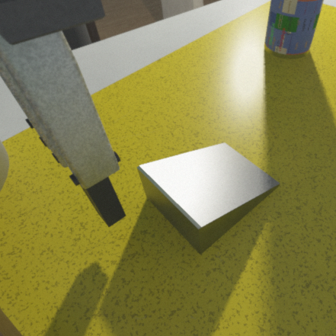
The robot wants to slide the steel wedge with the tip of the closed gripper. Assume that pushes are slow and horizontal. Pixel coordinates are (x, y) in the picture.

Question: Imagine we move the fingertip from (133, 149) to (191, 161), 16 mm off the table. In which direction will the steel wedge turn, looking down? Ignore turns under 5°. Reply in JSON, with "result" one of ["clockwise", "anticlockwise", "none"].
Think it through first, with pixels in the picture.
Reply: In the picture, it goes mostly right.
The center of mass is at (203, 190). Projected to the push's height, it's at (202, 186).
The push's line passes above the center of mass.
Pushing right, above the center of mass, turns it clockwise.
Answer: {"result": "clockwise"}
